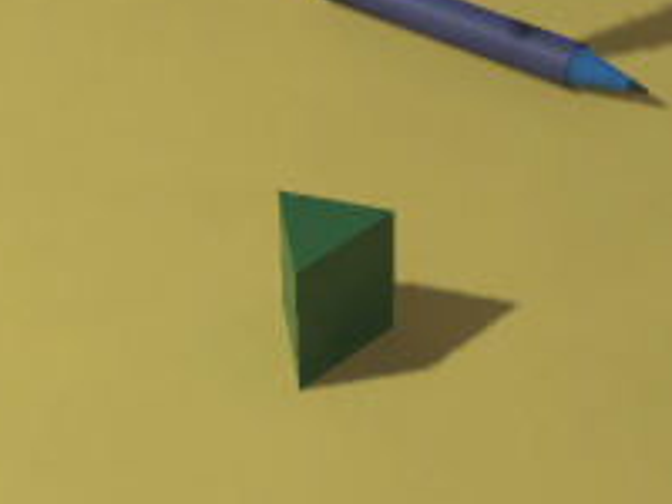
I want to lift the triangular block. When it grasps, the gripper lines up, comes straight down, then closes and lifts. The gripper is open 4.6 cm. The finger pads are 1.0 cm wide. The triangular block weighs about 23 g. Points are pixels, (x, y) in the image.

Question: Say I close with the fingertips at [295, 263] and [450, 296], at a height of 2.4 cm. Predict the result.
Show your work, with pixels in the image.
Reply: Way in: a finger hits the triangular block at [284, 222].
Answer: A finger hits the triangular block on the way in.
